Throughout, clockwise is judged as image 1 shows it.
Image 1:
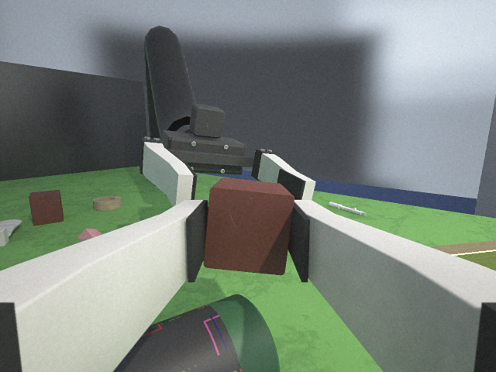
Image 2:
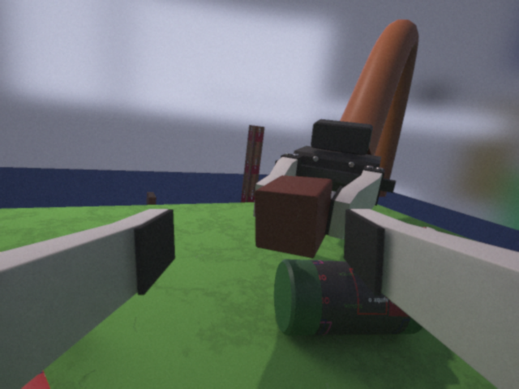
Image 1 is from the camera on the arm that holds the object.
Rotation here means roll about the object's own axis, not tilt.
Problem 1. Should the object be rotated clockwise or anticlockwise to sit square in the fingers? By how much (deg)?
6.0 degrees anticlockwise
